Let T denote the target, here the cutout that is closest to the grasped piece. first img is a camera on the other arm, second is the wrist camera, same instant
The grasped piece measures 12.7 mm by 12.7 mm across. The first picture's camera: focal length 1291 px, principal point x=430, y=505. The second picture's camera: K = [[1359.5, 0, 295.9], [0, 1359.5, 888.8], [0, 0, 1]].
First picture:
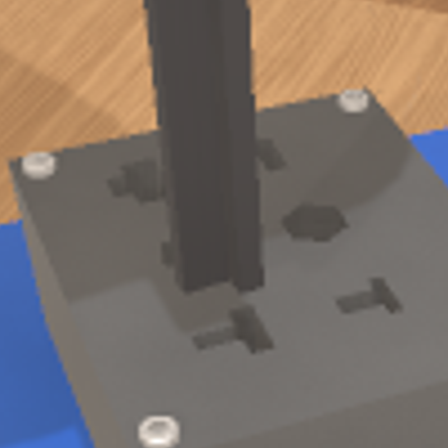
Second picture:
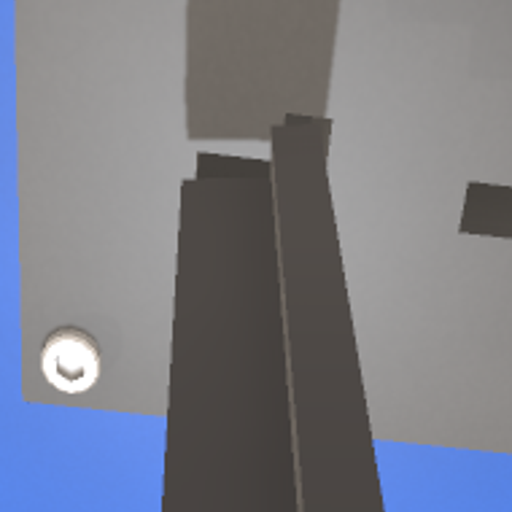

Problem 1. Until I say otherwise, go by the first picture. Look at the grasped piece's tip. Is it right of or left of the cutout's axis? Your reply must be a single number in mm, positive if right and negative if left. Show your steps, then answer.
Tip at x=214, y=277, cutout at x=229, y=334
Gap along the axis ≈ 11.5 mm
Pushed straight in, it lands at x=220, y=330
Its miss has a component of 8.4 px left
Scale that way ≈ 5.69 px/mm
Offset = 8.4 / 5.69 = 1.5 mm
So: -1.5

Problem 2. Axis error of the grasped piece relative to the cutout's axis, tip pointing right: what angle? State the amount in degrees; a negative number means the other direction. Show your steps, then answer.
Tip at x=214, y=277
30 mm back along its center line: x=200, y=119
If it were straight, that would be at x=196, y=120
The difference has a component of 4.2 px right
At about 6.54 px/mm, that's 4.2 / 6.54 = 0.6 mm
Its back end leans asin(0.6 / 30) = 1° that way, so its tip points left
So: -1

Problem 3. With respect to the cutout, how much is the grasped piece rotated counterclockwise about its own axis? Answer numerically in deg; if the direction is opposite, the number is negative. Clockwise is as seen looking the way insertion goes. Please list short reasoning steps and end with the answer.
Across its tip, its midline runs from x=180, y=288 to x=247, y=267
Matched to the cutout, that would run from x=178, y=285 to x=249, y=270
So it's rolled about 7° counterclockwise
So: 7

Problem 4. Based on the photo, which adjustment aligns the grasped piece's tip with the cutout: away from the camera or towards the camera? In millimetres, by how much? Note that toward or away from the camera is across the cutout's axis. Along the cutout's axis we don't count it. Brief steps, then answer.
The first picture: tip at x=214, y=277, cutout at x=229, y=334
The second picture: tip at x=250, y=200, cutout at x=260, y=181
Let g be the gap along the axis, d the offset away from the first picture's camera, and s the offset to the right in the first picture
s ≈ -1.5 mm
In the first picture it looks 9.8 mm out along the axis: 0.77 g + 0.63 d = 9.8
In the second picture it looks 1.5 mm out along the axis: 0.29 g - 0.9 d + 0.33 s = 1.5
Solving: g = 11.5 mm, d = 1.5 mm
So: 1.5 mm towards
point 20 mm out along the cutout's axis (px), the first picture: x=219, y=241
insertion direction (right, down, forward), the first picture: [-0.03, 0.68, 0.73]
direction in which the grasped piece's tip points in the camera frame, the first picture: [-0.05, 0.69, 0.72]
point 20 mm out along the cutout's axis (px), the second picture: x=259, y=255
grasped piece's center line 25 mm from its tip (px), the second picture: x=255, y=307
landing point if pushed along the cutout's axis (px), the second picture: x=251, y=160

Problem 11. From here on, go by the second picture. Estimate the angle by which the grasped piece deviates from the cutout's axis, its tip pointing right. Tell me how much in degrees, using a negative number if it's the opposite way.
-1
